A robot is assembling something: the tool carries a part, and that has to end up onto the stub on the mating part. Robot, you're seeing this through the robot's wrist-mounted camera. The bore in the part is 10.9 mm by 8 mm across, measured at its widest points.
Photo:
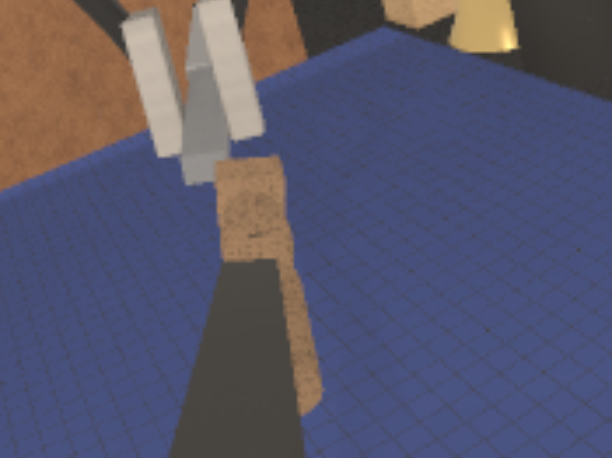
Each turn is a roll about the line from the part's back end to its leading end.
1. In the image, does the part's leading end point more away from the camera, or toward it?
Away
